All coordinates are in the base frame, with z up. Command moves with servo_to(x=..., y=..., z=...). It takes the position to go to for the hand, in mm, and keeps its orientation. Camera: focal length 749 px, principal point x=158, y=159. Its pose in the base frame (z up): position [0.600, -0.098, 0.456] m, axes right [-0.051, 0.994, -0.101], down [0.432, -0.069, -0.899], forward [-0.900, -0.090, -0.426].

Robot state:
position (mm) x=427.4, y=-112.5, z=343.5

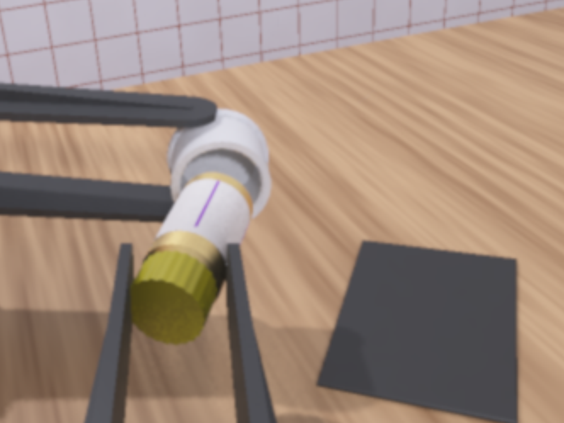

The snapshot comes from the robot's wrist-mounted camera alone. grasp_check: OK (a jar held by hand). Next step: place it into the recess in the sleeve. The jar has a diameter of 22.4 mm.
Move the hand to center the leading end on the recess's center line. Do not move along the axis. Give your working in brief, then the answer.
Now at x=427.4, y=-112.5, z=343.5
Move by x=0.0, y=1.1, z=-1.7
x: 427.4 + 0.0 = 427.4
y: -112.5 + 1.1 = -111.4
z: 343.5 - 1.7 = 341.8
Answer: servo_to(x=427.4, y=-111.4, z=341.8)
